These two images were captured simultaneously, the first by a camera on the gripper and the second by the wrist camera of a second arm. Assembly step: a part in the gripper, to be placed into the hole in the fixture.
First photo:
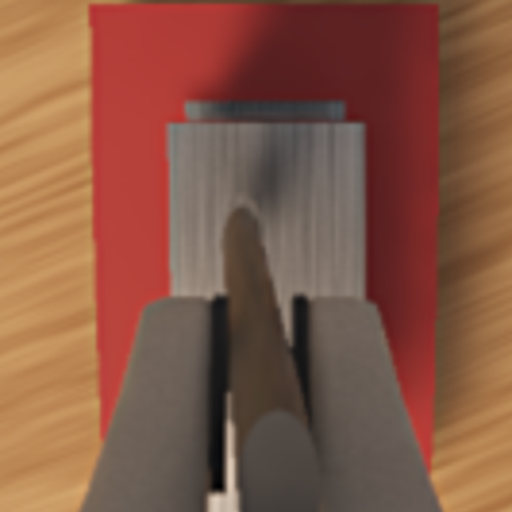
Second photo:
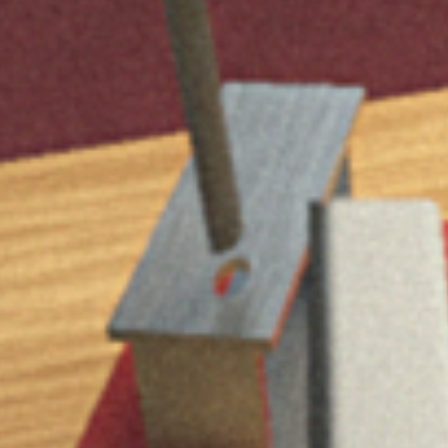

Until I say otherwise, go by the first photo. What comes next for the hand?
Tilt the part's tail end 2.4° left, pivoting on its tip. Then push it straight in.
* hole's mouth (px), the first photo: (242, 234)
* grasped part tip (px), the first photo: (242, 246)
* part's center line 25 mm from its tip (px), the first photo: (247, 282)
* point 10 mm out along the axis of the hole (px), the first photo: (241, 246)
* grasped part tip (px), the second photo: (226, 235)
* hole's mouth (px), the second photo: (231, 276)
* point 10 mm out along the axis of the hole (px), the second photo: (226, 231)
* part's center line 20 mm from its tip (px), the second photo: (209, 142)
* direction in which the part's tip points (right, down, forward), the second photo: [0.13, 0.83, 0.54]
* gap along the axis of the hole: 9.2 mm
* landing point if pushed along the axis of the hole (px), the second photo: (231, 276)
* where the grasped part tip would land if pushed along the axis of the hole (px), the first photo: (242, 234)
